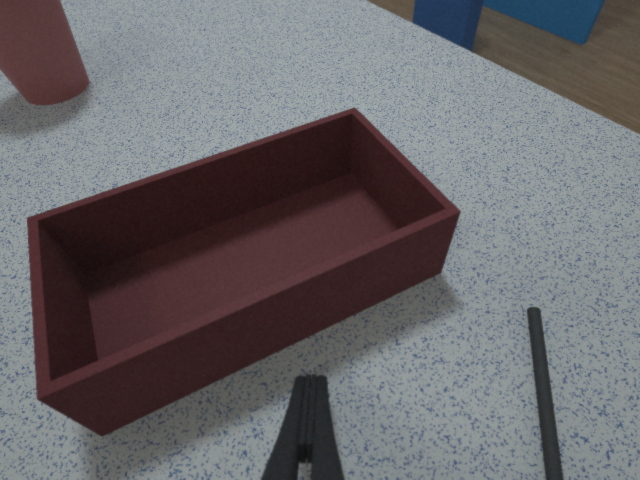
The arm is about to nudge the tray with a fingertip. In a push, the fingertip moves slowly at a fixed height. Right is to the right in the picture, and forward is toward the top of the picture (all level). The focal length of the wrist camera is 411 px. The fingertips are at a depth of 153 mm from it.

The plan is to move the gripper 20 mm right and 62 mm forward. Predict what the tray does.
It slides, and turns counterclockwise by about 20° (seen from above).

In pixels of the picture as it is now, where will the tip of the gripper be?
(356, 249)

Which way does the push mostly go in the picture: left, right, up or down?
up

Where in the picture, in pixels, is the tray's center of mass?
(250, 255)

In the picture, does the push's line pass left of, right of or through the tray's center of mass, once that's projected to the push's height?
Right of it

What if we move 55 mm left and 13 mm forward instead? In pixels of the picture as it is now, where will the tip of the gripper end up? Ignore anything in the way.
(173, 353)

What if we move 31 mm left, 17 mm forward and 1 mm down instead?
(234, 343)
